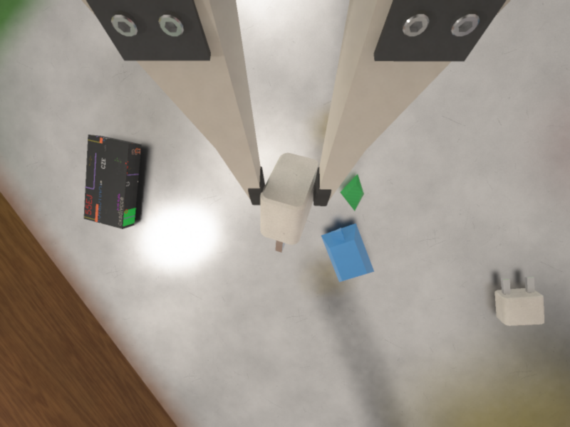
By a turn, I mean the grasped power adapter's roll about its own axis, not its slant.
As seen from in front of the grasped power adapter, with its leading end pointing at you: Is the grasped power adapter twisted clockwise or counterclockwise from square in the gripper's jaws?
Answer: Counterclockwise
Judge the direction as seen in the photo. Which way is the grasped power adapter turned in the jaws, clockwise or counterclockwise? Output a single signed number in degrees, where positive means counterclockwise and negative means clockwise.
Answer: -17
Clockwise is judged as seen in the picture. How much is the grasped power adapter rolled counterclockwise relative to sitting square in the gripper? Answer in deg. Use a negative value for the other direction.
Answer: -17
